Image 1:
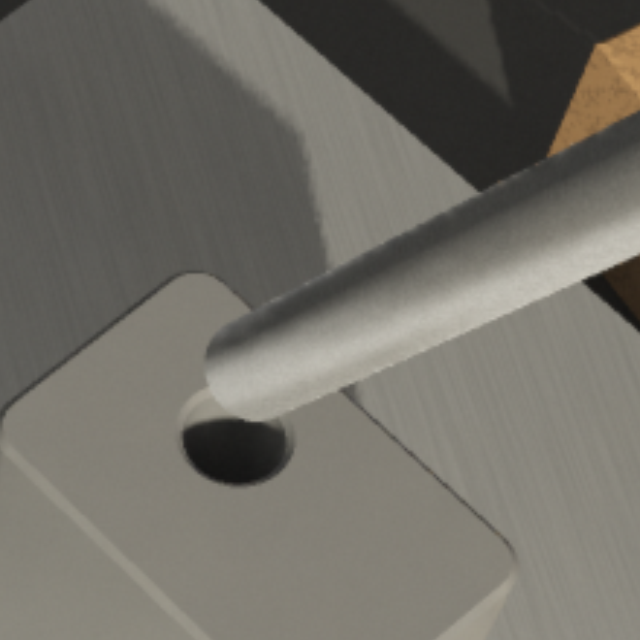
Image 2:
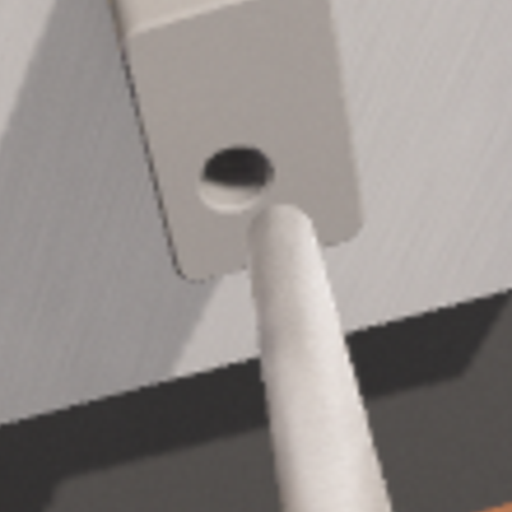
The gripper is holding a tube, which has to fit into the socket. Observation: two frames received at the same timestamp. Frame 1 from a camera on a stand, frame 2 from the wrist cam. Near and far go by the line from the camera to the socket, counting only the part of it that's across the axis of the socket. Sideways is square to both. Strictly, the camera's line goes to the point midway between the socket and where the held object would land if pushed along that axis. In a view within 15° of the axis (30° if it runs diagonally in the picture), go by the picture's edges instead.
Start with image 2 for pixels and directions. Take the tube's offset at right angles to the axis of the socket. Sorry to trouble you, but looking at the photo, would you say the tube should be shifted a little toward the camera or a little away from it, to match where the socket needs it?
away
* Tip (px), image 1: (252, 370)
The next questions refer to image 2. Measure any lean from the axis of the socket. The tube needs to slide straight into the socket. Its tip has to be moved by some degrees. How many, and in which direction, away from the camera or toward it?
23.6 degrees, toward the camera.
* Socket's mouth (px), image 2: (235, 179)
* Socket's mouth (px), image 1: (235, 434)
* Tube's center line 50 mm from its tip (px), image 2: (303, 353)
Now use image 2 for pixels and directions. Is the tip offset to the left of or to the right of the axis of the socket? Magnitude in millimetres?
Right, 3.4 mm
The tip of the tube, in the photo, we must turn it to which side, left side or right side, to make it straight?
left
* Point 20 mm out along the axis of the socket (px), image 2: (260, 267)
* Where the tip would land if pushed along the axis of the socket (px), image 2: (257, 164)
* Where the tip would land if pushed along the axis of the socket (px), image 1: (220, 466)
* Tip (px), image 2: (279, 239)
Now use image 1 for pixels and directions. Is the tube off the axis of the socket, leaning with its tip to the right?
No
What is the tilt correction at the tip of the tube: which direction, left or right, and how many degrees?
Right, 21.8°
